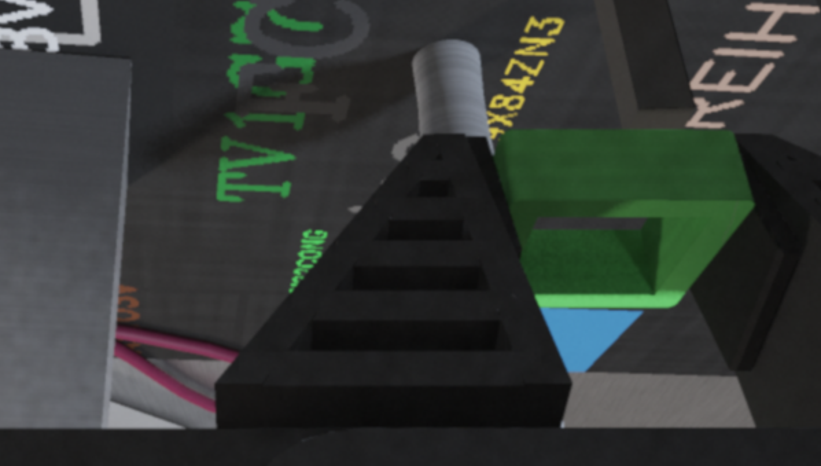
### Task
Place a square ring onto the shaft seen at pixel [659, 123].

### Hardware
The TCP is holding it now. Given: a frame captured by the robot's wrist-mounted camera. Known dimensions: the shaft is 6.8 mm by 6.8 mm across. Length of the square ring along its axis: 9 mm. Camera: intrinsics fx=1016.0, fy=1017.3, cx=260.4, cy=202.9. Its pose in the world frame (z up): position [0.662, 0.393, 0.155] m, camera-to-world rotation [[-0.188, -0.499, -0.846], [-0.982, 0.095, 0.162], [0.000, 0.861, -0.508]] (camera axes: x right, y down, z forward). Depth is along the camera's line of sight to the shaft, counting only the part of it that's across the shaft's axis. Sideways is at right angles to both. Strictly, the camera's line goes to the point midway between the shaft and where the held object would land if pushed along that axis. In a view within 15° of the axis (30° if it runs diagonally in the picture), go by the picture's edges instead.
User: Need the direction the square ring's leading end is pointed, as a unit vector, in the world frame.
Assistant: [-0.02, 0.00, -1.00]

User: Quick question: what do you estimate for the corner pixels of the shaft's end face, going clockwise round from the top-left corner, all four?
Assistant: (638, 108), (696, 106), (679, 138), (624, 139)

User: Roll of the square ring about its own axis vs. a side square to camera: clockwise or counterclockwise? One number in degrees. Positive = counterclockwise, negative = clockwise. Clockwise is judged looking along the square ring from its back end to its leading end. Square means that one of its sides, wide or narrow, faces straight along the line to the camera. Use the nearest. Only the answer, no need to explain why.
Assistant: -20.7

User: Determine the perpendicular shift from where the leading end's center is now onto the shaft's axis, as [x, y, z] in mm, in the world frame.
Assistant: [-5.4, -10.9, 0.0]

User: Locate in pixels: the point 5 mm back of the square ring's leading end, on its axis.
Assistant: (594, 228)

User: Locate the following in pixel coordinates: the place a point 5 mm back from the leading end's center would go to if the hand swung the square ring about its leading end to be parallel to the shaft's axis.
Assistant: (594, 228)

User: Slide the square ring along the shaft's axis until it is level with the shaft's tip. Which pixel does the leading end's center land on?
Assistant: (571, 108)

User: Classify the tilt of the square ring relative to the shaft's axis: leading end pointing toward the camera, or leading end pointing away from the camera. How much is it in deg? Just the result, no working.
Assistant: away, 0.9°

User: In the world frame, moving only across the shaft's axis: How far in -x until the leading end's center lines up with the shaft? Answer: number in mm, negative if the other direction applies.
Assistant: 5.4

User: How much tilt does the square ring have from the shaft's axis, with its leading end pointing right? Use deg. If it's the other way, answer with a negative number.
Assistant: -0.2

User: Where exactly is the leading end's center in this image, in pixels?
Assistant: (587, 190)

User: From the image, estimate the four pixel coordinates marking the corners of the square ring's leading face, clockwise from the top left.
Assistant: (501, 127), (737, 127), (658, 243), (461, 242)

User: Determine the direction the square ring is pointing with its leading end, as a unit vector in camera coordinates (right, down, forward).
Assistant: [0.00, -0.85, 0.52]

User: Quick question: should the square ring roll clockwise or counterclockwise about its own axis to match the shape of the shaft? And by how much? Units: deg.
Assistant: counterclockwise, 3.1°

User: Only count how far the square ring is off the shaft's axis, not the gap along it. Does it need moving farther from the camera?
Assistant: Yes.

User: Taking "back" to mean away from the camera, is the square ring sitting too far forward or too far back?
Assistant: too far forward

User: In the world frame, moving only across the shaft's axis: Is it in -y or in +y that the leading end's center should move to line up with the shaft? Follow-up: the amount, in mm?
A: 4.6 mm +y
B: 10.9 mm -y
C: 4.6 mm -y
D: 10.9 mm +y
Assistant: B

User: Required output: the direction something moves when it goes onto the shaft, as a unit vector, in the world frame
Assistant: [0.00, 0.00, -1.00]
